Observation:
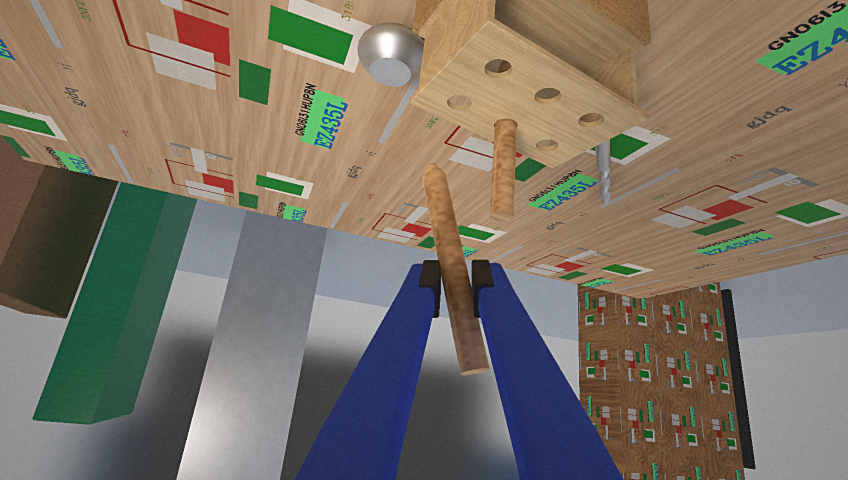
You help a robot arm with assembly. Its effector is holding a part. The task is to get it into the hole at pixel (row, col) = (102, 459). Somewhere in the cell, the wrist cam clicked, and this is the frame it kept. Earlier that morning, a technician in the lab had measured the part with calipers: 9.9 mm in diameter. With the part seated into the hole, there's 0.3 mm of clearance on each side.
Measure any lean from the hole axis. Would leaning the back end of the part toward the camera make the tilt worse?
Yes

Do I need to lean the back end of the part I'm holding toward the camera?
No.

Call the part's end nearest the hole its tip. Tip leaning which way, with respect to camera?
Away from the camera.

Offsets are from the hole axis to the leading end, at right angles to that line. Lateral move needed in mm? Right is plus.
9.0 mm

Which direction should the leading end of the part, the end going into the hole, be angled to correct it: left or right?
right

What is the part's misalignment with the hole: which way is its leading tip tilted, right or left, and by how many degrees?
Left, 15.2 degrees

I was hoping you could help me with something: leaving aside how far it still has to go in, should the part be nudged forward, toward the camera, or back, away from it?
forward

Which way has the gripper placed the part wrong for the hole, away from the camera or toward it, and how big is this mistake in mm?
Away from the camera, 2.8 mm.
